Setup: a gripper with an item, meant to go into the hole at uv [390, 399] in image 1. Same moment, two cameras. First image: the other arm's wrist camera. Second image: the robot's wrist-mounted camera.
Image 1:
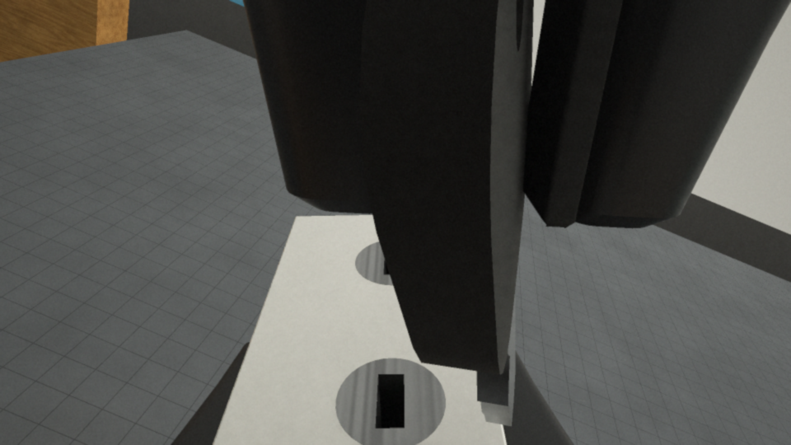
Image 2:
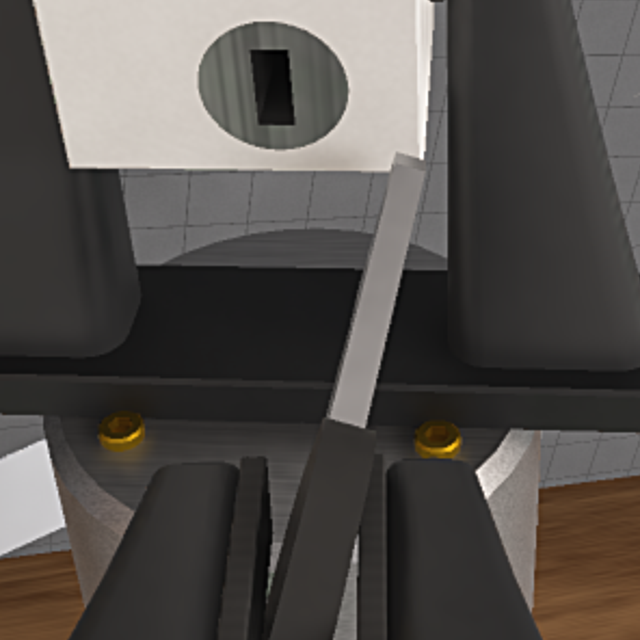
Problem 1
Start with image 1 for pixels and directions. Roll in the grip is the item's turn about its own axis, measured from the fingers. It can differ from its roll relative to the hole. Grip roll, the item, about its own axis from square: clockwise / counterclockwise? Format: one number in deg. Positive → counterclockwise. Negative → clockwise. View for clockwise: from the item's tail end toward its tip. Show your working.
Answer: Across its tip, its midline runs from [487, 411] to [512, 416]
Square in the fingers, that would run from [487, 414] to [512, 413]
So it's rolled about 12° clockwise
Answer: -12
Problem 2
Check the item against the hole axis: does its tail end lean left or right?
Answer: Left
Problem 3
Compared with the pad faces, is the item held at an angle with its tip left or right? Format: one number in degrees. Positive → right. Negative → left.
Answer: 13
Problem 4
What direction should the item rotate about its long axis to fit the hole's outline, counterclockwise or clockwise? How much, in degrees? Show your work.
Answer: Across its tip, its midline runs from [487, 411] to [512, 416]
Matched to the hole, that would run from [487, 415] to [512, 412]
So it's rolled about 15° clockwise
Answer: Counterclockwise, 15°
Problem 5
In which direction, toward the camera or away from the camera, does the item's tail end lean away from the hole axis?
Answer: Toward
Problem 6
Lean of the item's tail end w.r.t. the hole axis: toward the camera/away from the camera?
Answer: Toward
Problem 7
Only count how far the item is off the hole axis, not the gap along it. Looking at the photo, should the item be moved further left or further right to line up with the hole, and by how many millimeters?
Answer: Further left, 12.1 mm
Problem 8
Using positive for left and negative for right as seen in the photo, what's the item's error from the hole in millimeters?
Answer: -12.1 mm
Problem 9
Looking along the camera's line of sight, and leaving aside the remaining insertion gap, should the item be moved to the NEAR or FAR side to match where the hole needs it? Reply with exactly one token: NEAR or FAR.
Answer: FAR
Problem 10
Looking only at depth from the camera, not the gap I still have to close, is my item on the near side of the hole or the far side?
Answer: It's on the near side.
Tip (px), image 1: [499, 414]
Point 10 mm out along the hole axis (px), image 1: [387, 338]
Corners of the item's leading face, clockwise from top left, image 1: [488, 402], [513, 406], [511, 426], [486, 421]
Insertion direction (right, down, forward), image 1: [0.03, 0.85, 0.52]
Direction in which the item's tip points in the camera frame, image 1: [0.18, 0.67, 0.72]
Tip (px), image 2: [408, 162]
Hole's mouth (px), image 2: [273, 87]
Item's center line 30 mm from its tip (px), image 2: [326, 493]
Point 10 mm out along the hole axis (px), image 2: [255, 156]
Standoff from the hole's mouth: 3.9 mm
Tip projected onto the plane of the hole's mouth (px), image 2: [410, 136]
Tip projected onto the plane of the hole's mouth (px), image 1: [496, 437]
